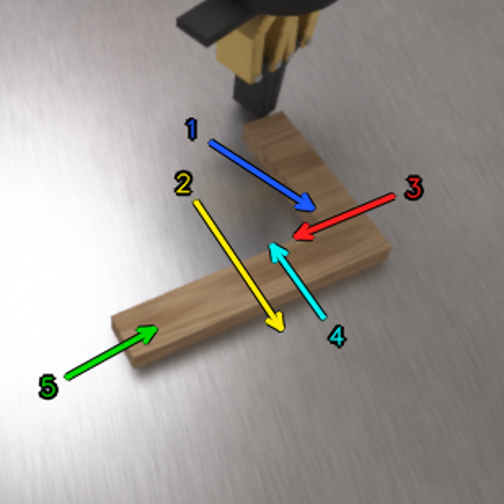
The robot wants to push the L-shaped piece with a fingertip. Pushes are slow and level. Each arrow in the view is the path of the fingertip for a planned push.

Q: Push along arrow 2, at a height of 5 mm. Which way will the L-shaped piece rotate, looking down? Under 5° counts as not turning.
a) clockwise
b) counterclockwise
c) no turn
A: b
